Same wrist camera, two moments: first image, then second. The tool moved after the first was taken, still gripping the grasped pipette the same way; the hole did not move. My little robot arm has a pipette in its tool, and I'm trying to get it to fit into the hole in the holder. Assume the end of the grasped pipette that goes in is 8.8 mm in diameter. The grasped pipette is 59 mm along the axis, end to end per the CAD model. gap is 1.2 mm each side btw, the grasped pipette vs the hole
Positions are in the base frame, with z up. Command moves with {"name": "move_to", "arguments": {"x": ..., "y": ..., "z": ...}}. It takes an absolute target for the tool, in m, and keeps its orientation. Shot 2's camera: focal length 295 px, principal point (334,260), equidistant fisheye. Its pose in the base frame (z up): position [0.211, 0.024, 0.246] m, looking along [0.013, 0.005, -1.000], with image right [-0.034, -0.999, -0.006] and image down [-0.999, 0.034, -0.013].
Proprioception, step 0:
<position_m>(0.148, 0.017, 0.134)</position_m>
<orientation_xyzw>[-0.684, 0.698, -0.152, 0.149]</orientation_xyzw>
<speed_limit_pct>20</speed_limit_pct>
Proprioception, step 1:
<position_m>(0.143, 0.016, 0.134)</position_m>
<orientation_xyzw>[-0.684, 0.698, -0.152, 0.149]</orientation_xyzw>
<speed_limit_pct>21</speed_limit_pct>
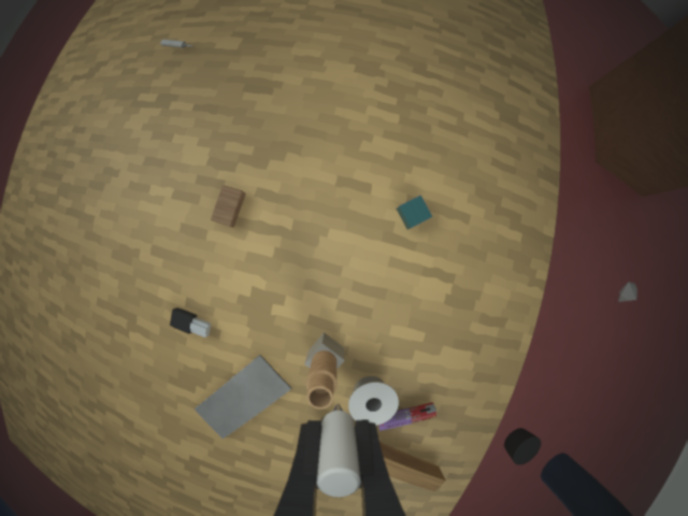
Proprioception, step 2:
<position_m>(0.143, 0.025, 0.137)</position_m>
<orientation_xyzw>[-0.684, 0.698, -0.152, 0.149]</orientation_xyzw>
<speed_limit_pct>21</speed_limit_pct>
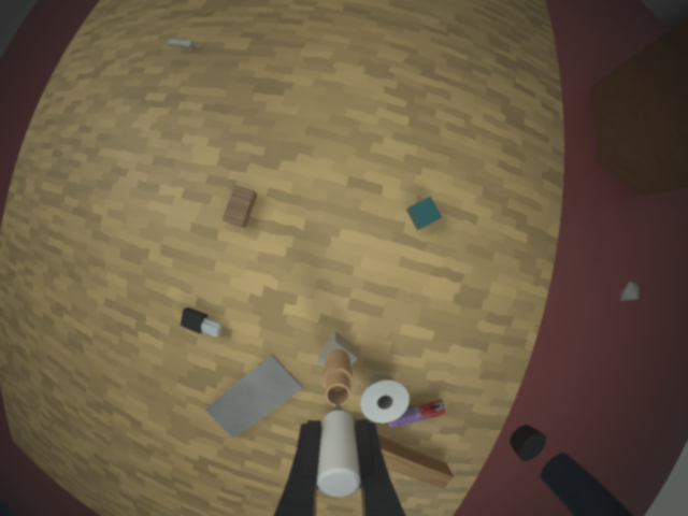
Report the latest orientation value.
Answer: [-0.684, 0.698, -0.152, 0.149]
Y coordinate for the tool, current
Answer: 0.025 m
